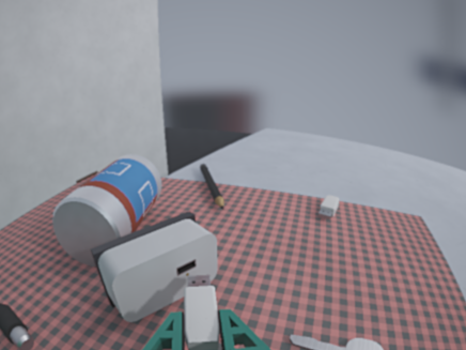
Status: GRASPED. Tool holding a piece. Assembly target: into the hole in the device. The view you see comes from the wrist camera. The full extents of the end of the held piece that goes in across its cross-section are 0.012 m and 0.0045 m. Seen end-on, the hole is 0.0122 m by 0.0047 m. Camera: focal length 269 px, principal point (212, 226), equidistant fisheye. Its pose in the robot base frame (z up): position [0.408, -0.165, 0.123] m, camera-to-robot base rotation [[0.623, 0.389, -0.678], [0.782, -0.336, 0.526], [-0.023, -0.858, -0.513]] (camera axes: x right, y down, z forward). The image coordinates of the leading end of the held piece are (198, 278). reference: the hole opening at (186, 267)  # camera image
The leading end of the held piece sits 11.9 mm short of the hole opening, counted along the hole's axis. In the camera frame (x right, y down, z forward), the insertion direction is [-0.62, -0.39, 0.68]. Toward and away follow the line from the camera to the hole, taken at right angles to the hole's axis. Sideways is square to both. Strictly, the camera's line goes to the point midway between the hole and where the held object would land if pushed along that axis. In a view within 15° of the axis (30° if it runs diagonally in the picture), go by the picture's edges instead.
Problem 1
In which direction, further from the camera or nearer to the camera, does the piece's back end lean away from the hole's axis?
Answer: Nearer
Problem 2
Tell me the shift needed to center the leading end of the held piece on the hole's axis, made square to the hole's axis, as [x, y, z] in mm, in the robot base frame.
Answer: [0.0, 0.0, -0.1]
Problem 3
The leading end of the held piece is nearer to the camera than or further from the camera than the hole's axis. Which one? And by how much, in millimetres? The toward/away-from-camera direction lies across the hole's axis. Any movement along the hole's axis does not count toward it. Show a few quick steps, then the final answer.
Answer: Tip at (198, 278), hole at (186, 267)
Gap along the axis ≈ 11.9 mm
Pushed straight in, it lands at (186, 267)
Its miss has a component of 0.1 px nearer to the camera
Scale that way ≈ 1.17 px/mm
Offset = 0.1 / 1.17 = 0.1 mm
Final answer: 0.1 mm nearer
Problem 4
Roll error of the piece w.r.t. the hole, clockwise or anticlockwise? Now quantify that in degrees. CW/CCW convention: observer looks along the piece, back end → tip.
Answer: 1 deg clockwise
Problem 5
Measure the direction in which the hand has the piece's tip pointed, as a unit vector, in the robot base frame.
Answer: [-0.83, 0.56, -0.01]
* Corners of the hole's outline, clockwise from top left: (177, 268), (194, 260), (195, 266), (178, 274)
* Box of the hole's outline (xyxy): [177, 260, 195, 274]
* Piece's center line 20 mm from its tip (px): (200, 304)
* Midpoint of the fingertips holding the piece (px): (200, 313)
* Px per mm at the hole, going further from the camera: 1.2
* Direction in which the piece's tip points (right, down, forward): [-0.08, -0.50, 0.86]
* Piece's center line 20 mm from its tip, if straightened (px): (222, 298)
